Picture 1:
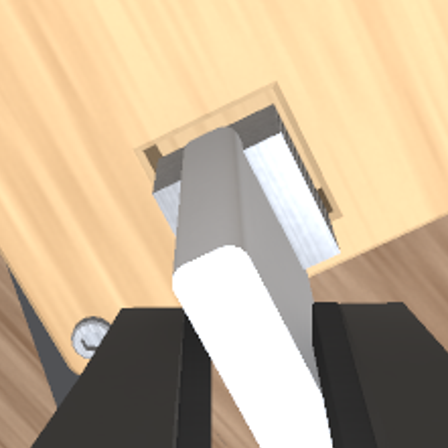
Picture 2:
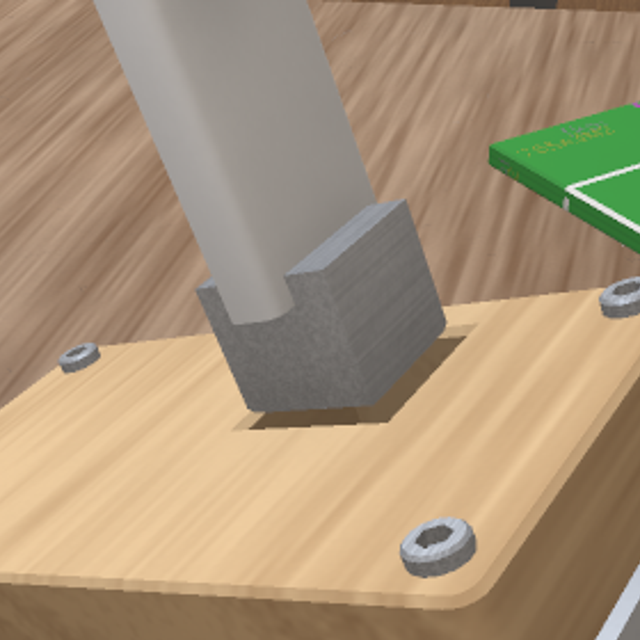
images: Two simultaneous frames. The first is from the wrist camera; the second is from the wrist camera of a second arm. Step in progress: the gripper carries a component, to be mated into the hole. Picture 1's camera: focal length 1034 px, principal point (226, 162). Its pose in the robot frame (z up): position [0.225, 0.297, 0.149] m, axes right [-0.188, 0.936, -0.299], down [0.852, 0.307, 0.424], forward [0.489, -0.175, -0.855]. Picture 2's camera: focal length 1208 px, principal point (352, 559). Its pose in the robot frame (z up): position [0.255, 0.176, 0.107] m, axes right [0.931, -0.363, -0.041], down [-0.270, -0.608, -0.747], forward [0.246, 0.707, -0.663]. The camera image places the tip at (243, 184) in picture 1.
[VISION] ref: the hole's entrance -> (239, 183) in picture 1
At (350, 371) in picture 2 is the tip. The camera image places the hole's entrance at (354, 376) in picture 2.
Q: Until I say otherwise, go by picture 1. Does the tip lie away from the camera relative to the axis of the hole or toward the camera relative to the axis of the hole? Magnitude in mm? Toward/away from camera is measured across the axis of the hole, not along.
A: 0 mm
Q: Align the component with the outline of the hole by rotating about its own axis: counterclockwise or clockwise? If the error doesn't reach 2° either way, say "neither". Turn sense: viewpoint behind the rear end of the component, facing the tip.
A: neither
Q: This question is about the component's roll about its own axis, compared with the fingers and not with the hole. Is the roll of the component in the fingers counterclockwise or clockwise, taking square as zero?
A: Counterclockwise
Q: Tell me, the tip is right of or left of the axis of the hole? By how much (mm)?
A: Right, 1 mm
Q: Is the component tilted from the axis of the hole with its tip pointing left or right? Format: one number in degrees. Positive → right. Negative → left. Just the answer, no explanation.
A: -0.2
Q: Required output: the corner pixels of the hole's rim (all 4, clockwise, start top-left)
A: (142, 152), (273, 89), (334, 213), (207, 272)
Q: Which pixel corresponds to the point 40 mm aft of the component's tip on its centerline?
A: (257, 324)
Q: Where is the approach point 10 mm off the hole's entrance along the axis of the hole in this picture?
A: (241, 210)
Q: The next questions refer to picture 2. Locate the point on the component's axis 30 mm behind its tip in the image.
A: (239, 85)
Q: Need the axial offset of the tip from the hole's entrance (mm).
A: 1 mm
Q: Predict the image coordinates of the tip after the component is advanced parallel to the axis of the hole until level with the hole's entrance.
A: (351, 376)
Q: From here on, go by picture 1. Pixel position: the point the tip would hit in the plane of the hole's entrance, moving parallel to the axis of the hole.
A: (243, 182)
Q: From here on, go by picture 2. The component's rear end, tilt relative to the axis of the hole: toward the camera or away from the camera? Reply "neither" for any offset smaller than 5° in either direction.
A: neither
